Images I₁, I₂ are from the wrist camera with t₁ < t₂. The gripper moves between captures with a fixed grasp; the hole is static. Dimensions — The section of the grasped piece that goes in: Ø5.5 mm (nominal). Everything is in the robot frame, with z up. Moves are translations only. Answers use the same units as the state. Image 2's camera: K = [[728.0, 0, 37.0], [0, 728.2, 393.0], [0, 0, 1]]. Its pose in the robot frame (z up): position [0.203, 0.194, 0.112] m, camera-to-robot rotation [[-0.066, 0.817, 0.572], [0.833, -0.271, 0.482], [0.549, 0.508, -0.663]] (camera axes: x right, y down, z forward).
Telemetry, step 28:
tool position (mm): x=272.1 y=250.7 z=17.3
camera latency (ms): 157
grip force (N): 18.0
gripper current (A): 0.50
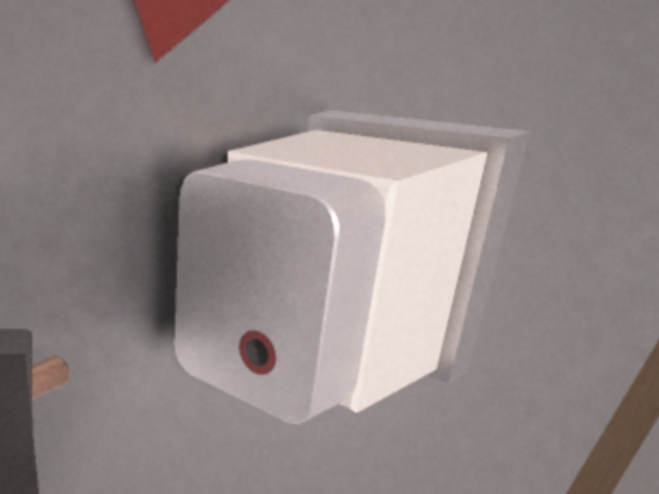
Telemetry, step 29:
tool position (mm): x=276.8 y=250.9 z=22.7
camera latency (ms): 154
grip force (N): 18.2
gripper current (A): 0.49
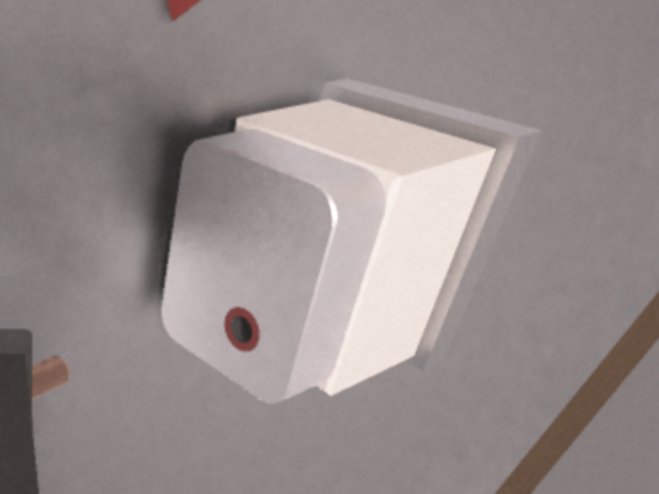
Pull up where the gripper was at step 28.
x=272.1 y=250.7 z=17.3
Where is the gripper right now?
x=276.8 y=250.9 z=22.7
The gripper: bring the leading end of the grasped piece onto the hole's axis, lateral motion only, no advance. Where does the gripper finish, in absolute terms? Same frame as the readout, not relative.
x=281.5 y=251.1 z=25.1
